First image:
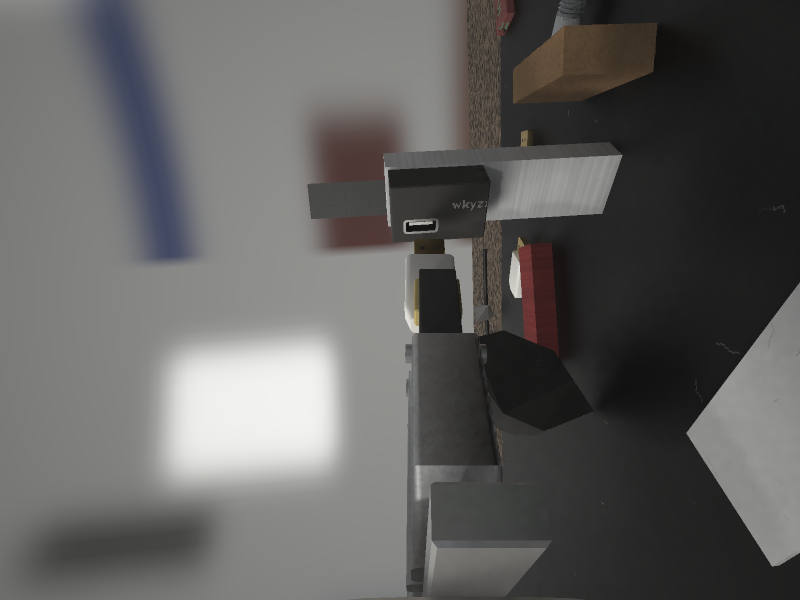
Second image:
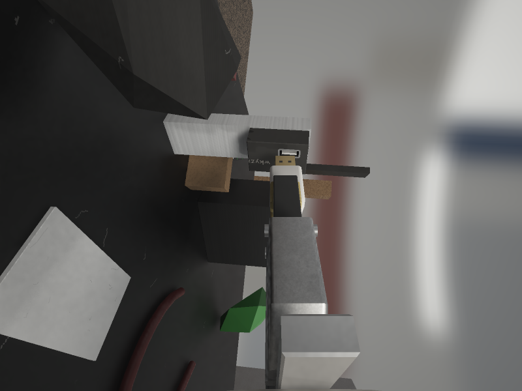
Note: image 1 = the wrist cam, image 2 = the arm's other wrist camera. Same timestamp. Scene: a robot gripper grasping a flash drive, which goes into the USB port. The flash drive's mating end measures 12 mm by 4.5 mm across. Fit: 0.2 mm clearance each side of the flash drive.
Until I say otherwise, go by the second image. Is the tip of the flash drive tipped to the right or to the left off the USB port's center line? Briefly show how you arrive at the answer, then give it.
Tip at (284, 158)
10 mm back along its center line: (285, 169)
If it were straight, that would be at (283, 169)
The difference has a component of 1.6 px to the right
At about 1.69 px/mm, that's 1.6 / 1.69 = 0.9 mm
Its back end leans asin(0.9 / 10) = 5° that way, so its tip points to the left
So: left
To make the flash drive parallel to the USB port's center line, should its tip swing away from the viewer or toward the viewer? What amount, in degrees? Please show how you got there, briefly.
If it were straight, the flash drive would be seen about 42° from end-on
It's seen about 39° from end-on
Its back end leans 42 - 39 = 3° toward the viewer, so its tip points away from the viewer
So: 3° toward
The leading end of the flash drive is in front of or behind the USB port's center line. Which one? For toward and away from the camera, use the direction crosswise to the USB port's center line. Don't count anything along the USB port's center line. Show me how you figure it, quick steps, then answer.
The second image: tip at (284, 158), USB port at (289, 153)
The first image: tip at (428, 243), USB port at (420, 226)
Let g be the gap along the axis, d the offset away from the second image's camera, and s the offset to the right in the second image
s ≈ -2.4 mm
In the second image it looks 3.2 mm out along the axis: 0.65 g + 0.76 d + 0.01 s = 3.2
In the first image it looks 7.2 mm out along the axis: 0.57 g - 0.81 d - 0.15 s = 7.2
Solving: g = 8.1 mm, d = -2.7 mm
So: in front
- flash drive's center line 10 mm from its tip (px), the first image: (429, 259)
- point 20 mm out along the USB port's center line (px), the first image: (426, 256)
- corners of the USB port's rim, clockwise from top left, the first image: (405, 222), (435, 220), (435, 230), (406, 232)
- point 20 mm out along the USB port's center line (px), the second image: (287, 175)
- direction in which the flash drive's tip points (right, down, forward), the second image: [0.00, -0.72, 0.69]
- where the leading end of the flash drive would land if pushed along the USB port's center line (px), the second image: (285, 149)
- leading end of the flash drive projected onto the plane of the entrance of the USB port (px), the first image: (426, 231)
